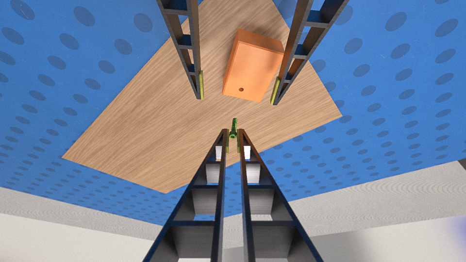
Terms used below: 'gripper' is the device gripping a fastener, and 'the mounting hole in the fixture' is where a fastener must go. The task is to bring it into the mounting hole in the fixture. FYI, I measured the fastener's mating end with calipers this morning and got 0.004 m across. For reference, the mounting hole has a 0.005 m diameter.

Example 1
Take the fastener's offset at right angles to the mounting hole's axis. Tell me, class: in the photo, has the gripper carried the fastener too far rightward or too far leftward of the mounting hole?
It has carried it too far leftward.
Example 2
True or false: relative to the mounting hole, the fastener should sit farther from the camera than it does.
True
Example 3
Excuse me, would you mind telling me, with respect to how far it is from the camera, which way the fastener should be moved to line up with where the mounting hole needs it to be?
Farther from the camera
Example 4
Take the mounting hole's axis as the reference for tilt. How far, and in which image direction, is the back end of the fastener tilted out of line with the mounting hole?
6° to the left
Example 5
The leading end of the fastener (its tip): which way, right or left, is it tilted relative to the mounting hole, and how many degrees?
Right, 6°
